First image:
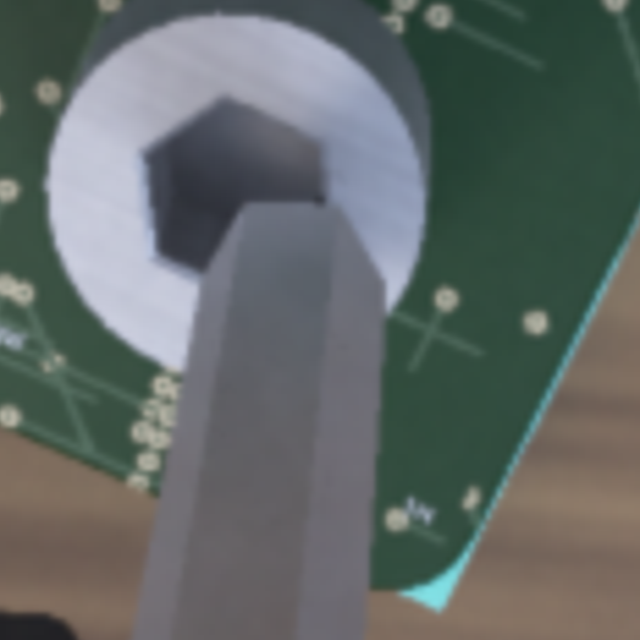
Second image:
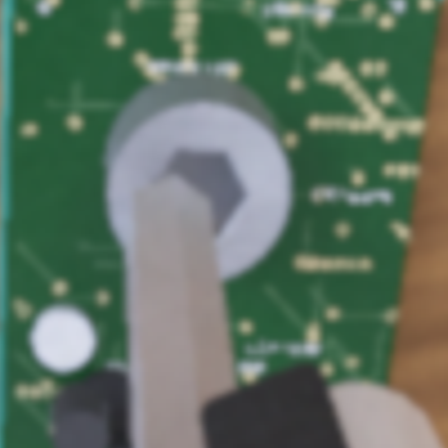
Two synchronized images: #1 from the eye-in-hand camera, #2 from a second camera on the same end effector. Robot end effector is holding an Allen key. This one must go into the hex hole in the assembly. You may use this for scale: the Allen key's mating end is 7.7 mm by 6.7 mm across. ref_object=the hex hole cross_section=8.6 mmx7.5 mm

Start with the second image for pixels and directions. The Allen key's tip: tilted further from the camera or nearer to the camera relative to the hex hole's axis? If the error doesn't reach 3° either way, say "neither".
neither
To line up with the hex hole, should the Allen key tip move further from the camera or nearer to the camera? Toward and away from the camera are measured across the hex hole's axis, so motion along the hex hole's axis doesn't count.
Further
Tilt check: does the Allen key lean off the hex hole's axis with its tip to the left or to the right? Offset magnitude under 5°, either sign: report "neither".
neither
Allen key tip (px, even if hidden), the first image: (294, 278)
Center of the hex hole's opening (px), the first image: (236, 202)
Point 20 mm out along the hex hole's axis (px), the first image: (200, 352)
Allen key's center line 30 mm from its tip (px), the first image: (262, 532)
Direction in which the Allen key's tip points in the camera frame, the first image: [-0.05, -0.49, 0.87]
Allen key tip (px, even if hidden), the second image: (167, 216)
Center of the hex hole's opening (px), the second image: (199, 195)
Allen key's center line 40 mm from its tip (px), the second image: (185, 415)
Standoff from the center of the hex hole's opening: 6.1 mm
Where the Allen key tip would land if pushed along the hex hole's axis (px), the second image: (163, 193)
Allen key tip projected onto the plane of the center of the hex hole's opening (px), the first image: (302, 235)
